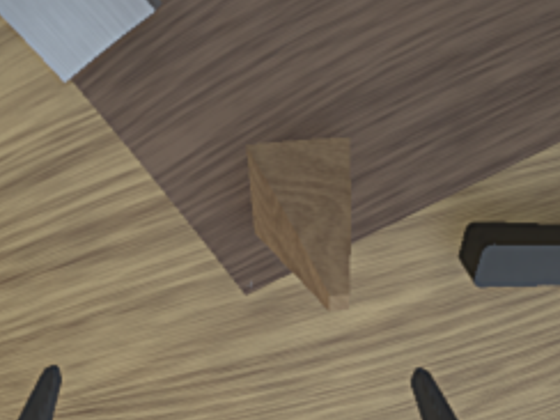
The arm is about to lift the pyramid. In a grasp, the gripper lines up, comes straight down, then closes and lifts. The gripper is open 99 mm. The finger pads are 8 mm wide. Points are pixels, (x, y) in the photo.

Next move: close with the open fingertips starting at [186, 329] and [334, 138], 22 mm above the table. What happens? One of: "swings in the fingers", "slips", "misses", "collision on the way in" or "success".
slips
